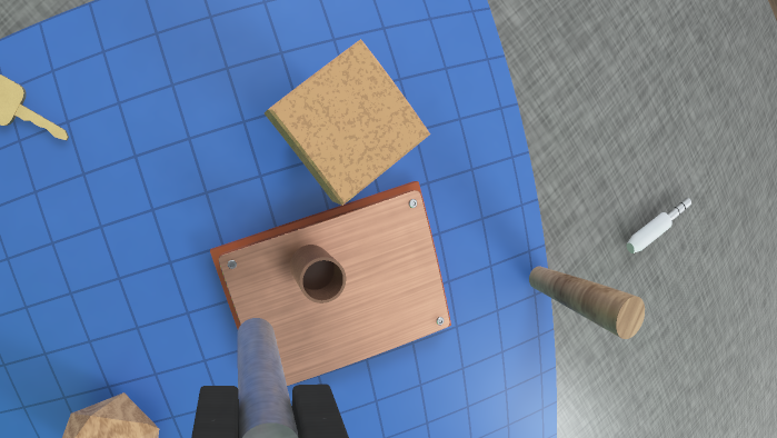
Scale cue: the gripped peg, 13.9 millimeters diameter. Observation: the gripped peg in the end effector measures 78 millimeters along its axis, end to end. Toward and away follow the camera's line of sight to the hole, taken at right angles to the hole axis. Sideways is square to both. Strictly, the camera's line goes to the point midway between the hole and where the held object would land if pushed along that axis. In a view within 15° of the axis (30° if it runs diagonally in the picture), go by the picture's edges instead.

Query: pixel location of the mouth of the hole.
[323, 280]
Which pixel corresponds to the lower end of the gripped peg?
[255, 335]
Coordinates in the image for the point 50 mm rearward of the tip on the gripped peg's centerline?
[263, 395]
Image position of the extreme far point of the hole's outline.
[331, 298]
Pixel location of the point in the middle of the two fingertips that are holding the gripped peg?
[265, 410]
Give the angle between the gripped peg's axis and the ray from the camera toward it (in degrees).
20°
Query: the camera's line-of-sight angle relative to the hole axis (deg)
18°
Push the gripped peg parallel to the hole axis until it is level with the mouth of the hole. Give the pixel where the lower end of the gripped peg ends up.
[252, 317]
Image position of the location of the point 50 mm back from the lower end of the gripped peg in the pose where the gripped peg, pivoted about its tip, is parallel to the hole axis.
[268, 398]
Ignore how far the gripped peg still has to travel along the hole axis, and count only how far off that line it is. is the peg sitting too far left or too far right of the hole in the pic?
too far left
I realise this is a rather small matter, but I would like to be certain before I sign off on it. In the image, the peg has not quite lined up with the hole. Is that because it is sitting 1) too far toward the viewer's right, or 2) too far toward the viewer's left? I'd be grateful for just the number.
2
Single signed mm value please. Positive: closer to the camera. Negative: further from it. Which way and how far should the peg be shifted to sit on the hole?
1
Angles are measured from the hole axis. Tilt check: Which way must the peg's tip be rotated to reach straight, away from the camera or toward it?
The tip must be rotated 2° toward the camera.
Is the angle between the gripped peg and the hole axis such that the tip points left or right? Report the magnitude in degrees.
Right, 1°
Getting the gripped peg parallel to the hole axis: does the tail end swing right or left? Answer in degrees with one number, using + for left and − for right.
-1
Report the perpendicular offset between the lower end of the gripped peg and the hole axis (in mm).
33 mm
